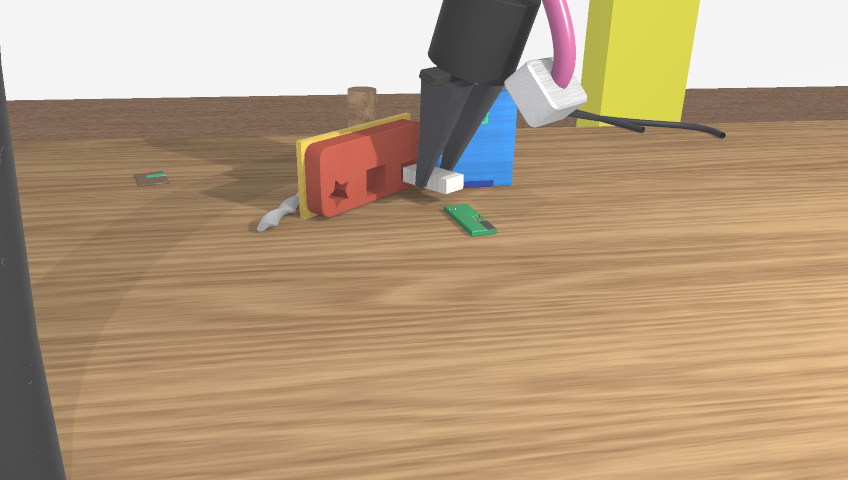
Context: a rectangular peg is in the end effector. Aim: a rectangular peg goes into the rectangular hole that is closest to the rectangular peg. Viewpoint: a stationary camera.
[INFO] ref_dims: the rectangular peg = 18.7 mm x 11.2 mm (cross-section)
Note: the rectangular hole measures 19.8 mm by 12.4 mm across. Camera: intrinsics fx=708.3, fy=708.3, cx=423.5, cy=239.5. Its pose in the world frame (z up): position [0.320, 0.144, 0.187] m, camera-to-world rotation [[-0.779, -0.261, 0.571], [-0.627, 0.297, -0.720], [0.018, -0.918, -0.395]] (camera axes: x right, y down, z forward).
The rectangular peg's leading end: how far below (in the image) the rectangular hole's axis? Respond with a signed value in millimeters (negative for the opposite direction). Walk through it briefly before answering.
Tip at x=411, y=171, rectangular hole at x=409, y=168
Gap along the axis ≈ 3.7 mm
Pushed straight in, it lands at x=407, y=170
Its miss has a component of 2.6 px down in the image
Scale that way ≈ 1.28 px/mm
Offset = 2.6 / 1.28 = 2.0 mm
Answer: 2.0
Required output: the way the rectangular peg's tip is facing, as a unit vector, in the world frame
[0.99, -0.11, -0.03]
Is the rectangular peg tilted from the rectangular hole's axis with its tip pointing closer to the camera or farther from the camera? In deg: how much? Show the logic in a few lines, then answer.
Tip at x=411, y=171
30 mm back along its center line: x=438, y=179
If it were straight, that would be at x=441, y=180
The difference has a component of 2.6 px closer to the camera
At about 0.76 px/mm, that's 2.6 / 0.76 = 3.4 mm
Its tail end leans asin(3.4 / 30) = 7° that way, so its tip points farther from the camera
Answer: 7 degrees farther
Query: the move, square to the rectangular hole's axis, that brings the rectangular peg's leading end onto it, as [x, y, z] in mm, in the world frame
[0.0, -2.1, 1.3]
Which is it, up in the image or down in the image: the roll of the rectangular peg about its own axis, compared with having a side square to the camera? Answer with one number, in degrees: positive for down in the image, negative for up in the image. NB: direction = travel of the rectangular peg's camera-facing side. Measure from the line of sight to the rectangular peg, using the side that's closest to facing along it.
23
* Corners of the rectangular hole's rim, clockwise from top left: x=401, y=163, x=417, y=158, x=417, y=173, x=401, y=179
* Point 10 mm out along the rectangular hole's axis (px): x=419, y=171
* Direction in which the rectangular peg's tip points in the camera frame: [-0.71, -0.26, 0.66]
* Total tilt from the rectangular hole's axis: 7 degrees
